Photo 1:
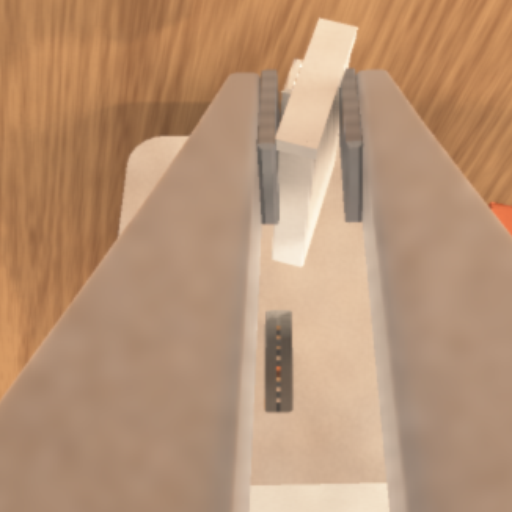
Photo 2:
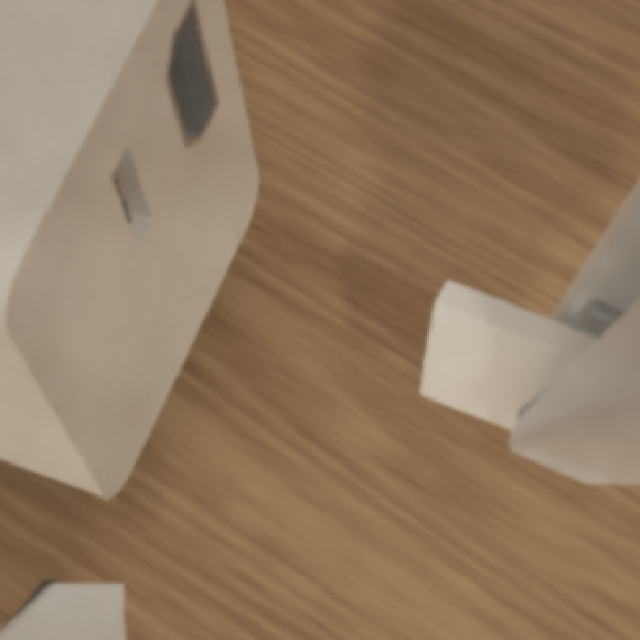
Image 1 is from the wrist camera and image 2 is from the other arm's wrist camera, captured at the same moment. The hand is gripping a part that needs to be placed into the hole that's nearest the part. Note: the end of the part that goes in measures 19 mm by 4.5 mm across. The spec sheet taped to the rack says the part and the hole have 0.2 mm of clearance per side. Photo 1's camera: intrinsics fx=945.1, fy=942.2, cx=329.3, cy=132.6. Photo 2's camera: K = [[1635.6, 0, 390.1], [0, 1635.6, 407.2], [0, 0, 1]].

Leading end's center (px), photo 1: (304, 209)
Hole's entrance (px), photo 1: (278, 359)
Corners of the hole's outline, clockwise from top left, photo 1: (265, 310), (292, 310), (293, 412), (264, 412)
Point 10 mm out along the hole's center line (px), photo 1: (278, 334)
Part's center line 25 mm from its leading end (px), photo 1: (316, 96)
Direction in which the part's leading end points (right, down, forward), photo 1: [-0.08, 0.62, 0.78]
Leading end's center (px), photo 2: (432, 338)
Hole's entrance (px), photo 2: (132, 198)
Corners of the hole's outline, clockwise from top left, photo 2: (127, 144), (152, 218), (137, 248), (111, 176)
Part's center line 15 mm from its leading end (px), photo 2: (541, 380)
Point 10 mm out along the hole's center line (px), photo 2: (202, 222)
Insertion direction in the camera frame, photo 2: [-0.93, -0.33, 0.16]
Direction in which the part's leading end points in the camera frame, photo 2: [-0.92, -0.36, 0.17]
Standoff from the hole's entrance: 43.6 mm
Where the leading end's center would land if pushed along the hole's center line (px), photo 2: (124, 232)
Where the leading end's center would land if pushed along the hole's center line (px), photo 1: (299, 344)
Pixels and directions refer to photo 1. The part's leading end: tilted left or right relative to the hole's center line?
Left
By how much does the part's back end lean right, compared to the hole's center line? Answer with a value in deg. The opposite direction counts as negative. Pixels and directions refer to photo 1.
2
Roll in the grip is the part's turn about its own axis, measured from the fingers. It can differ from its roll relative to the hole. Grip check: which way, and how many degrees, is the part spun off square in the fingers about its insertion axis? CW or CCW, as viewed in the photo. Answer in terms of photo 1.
CW 16°
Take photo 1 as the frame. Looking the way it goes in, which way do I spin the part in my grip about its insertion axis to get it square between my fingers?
Counterclockwise
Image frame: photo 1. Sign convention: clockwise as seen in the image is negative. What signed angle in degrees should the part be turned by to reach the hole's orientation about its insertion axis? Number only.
16
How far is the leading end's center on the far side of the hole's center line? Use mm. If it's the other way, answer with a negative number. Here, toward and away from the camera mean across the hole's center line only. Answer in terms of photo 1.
2.9
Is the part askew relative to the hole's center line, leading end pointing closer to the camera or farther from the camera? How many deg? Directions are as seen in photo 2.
Farther, 1°
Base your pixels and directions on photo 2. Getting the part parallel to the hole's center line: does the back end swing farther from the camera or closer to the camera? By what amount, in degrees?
Farther, 1°
